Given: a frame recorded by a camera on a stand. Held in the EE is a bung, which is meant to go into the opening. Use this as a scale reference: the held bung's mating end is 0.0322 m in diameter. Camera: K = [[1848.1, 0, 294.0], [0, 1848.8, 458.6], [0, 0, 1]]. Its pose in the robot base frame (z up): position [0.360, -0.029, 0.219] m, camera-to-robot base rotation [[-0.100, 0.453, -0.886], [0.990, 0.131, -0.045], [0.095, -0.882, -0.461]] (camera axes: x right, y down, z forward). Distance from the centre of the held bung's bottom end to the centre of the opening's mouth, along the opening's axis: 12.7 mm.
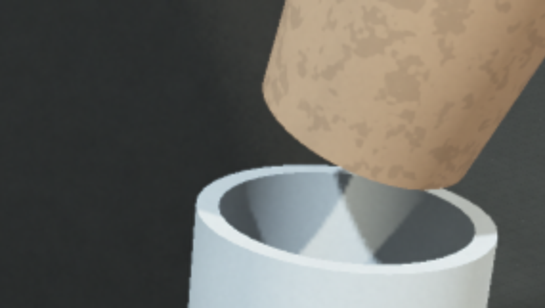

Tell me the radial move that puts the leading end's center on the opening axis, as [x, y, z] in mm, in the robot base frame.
[-1.3, -1.1, 0.0]

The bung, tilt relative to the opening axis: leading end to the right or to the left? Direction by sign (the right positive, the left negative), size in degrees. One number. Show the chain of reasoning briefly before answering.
Leading end at (366, 123)
10 mm back along its center line: (398, 54)
If it were straight, that would be at (375, 43)
The difference has a component of 23.9 px to the right
At about 8.32 px/mm, that's 23.9 / 8.32 = 2.9 mm
Its rear end leans asin(2.9 / 10) = 17° that way, so its leading end points to the left
Answer: -17

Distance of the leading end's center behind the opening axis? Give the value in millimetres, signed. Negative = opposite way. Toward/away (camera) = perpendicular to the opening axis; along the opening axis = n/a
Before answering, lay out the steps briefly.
Leading end at (366, 123), opening at (347, 215)
Gap along the axis ≈ 12.7 mm
Pushed straight in, it lands at (354, 220)
Its miss has a component of 3.7 px toward the viewer
Scale that way ≈ 2.71 px/mm
Offset = 3.7 / 2.71 = 1.4 mm
Answer: -1.4

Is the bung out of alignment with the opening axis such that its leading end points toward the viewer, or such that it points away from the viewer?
Away

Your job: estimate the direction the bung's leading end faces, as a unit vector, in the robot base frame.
[-0.15, -0.29, -0.94]

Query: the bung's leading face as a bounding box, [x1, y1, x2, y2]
[262, 61, 466, 190]

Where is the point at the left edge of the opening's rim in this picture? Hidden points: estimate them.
(219, 201)

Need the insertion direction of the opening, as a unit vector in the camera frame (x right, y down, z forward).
[-0.10, 0.88, 0.46]

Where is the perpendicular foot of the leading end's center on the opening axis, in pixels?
(358, 119)
